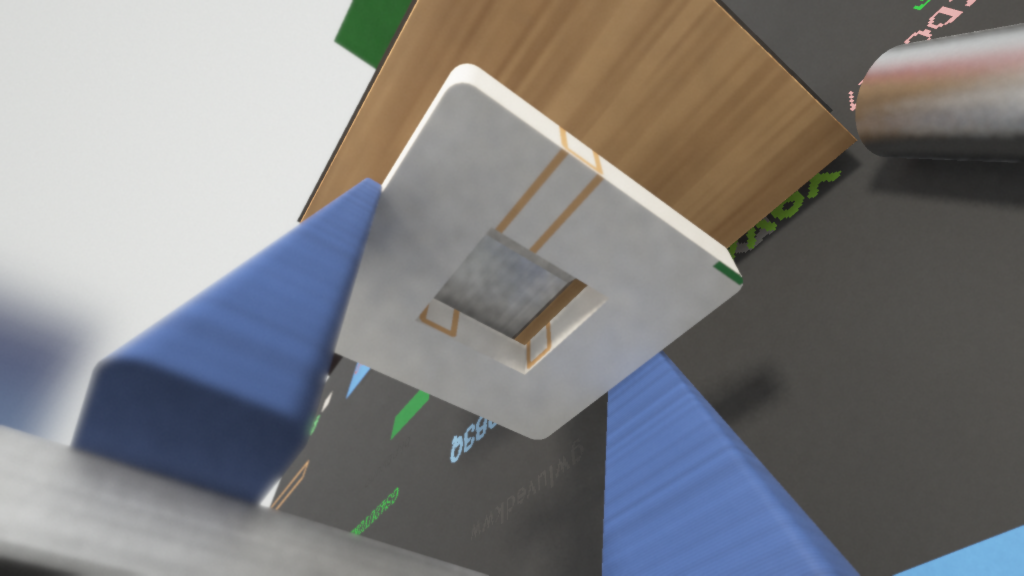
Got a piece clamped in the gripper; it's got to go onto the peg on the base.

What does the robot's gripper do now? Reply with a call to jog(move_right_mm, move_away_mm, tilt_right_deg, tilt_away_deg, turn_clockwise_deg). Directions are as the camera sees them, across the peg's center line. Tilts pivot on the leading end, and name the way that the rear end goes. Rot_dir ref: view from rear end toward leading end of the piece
jog(-2.5, 3.5, 0, 0, 0)

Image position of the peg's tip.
(497, 291)

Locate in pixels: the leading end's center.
(510, 281)

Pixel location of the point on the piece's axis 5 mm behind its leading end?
(510, 298)

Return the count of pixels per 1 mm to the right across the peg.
5.2

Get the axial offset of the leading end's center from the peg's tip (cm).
0.11

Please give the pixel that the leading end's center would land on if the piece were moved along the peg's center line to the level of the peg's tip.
(511, 277)
